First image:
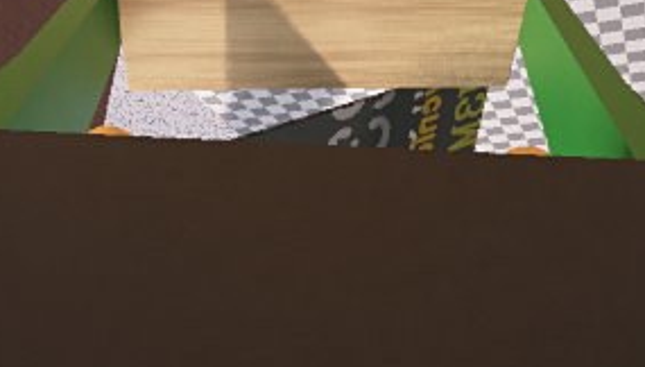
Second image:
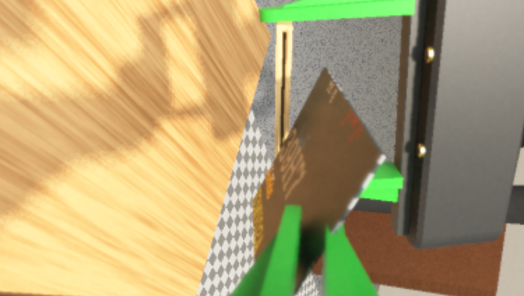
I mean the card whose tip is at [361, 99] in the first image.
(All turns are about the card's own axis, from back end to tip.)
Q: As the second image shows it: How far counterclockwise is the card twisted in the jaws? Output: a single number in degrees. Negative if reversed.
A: -26
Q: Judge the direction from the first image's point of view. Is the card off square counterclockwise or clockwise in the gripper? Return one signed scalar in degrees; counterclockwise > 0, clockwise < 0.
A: 26
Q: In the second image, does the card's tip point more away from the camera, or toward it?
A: Away
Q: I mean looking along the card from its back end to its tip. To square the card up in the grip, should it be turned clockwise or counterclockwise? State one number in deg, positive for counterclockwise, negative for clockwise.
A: 26
